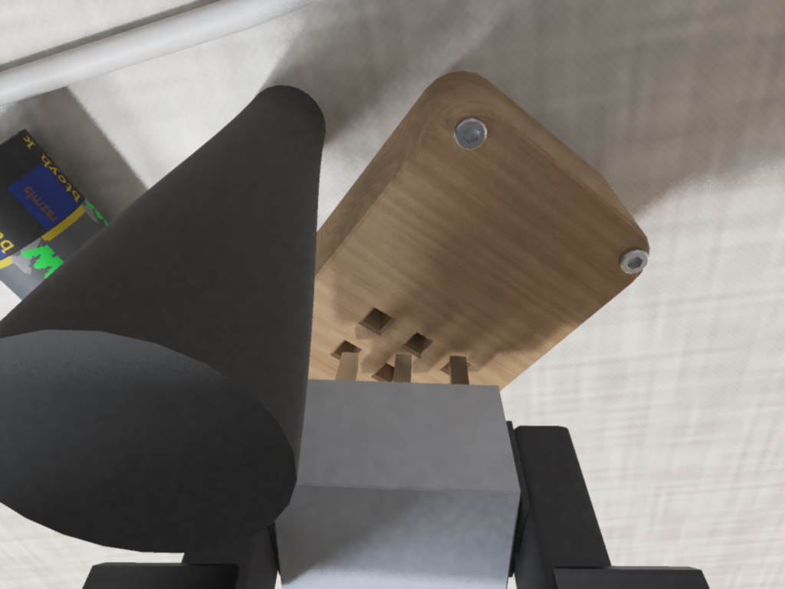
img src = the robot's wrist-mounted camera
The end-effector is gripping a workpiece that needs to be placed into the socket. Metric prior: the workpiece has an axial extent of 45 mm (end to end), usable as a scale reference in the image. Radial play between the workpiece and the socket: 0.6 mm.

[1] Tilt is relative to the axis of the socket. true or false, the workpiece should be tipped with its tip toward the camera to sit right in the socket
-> true
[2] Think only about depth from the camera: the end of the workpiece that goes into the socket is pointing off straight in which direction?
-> Away from the camera
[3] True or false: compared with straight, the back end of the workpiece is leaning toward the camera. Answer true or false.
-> true
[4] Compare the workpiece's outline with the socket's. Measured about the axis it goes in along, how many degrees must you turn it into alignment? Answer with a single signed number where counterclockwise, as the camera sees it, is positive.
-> -37 degrees
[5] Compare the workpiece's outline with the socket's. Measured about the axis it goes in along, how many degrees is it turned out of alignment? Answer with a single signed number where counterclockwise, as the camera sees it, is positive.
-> +37 degrees
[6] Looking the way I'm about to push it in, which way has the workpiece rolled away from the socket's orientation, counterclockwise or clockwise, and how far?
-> Counterclockwise, 37°.
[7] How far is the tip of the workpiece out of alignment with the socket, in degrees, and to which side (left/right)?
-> 2 degrees, right
